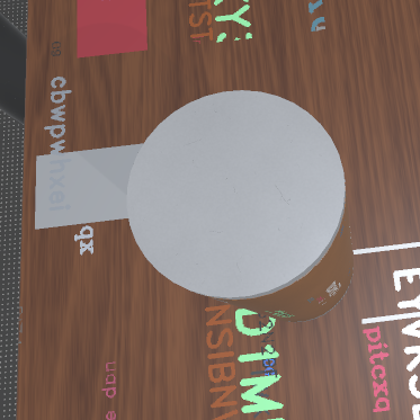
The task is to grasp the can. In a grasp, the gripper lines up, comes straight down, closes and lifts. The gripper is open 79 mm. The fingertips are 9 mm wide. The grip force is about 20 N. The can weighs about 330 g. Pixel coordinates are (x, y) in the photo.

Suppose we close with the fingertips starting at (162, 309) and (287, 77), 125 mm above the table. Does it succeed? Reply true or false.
false
